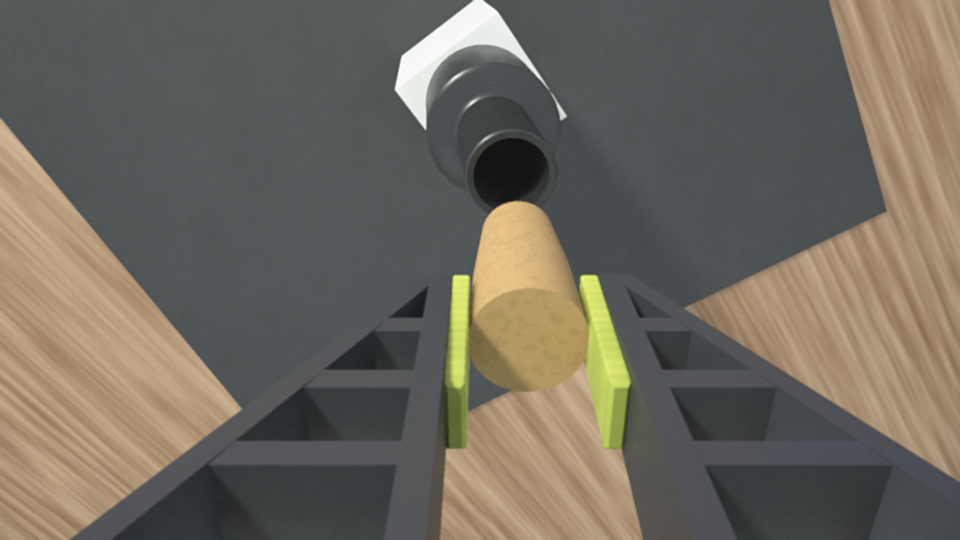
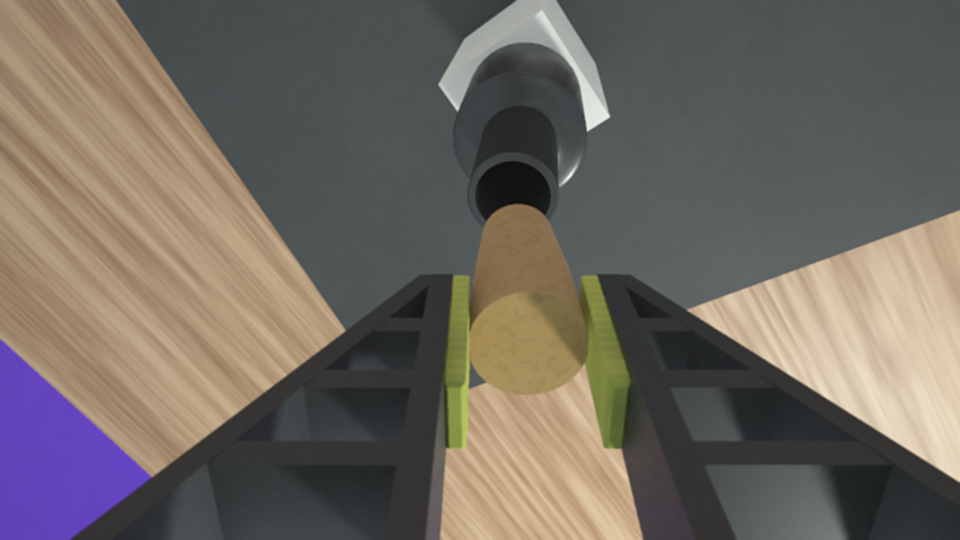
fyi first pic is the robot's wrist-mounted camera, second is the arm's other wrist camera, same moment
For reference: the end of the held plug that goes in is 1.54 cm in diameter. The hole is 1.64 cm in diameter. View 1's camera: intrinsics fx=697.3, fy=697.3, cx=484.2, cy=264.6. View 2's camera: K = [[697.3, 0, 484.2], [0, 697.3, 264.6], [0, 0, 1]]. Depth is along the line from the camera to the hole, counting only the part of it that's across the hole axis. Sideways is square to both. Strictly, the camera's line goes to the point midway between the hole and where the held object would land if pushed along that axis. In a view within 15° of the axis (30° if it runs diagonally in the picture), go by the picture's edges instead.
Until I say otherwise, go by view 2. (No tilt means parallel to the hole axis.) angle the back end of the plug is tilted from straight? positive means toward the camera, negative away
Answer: +2°

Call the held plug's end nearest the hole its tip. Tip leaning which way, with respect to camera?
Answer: Away from the camera.

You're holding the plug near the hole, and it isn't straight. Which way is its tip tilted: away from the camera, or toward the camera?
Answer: away

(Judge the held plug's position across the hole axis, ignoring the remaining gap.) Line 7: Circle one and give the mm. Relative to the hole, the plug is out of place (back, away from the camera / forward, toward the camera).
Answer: Forward, toward the camera, 3 mm

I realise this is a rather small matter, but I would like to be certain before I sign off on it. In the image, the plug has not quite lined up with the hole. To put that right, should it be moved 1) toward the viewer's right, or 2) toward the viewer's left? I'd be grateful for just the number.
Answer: 2

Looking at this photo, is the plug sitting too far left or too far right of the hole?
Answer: It's sitting too far right.

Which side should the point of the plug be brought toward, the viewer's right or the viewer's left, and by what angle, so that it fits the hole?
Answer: The viewer's right, 4°

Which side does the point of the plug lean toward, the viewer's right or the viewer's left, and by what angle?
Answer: The viewer's left, 4°

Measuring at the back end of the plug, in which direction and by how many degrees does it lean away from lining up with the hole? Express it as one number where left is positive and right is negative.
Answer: -4°
